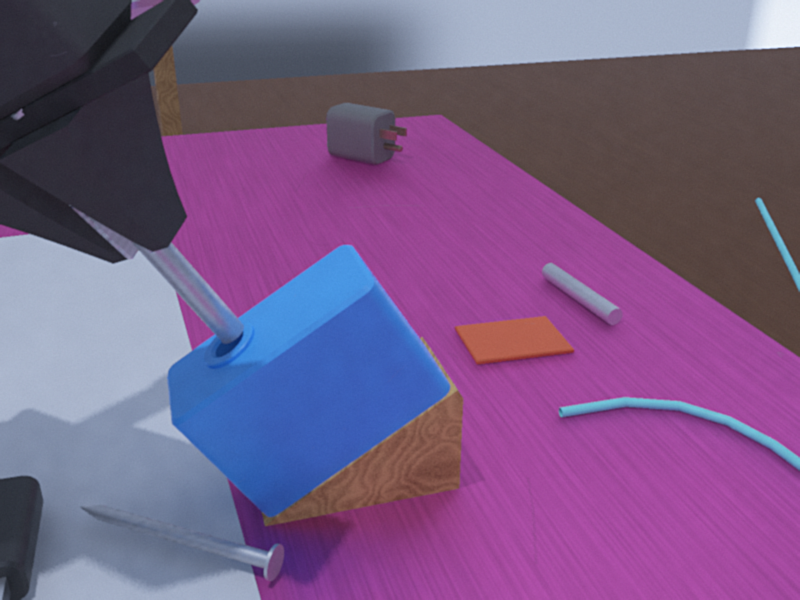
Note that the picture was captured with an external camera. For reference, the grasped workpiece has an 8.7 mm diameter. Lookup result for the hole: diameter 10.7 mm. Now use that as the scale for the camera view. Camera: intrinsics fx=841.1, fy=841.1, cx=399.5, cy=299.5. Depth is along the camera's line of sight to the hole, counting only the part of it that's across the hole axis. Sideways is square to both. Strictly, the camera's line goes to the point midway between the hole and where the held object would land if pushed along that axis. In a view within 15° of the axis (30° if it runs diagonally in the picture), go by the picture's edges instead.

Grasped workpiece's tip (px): [232, 333]
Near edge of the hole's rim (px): [232, 348]
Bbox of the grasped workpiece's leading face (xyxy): [221, 323, 244, 343]
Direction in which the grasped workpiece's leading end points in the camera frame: [0.50, 0.70, 0.51]
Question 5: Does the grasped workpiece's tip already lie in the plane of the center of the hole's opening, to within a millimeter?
Yes
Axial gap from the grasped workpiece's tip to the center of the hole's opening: 0.1 mm
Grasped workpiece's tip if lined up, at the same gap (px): [226, 342]
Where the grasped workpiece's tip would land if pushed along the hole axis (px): [233, 333]
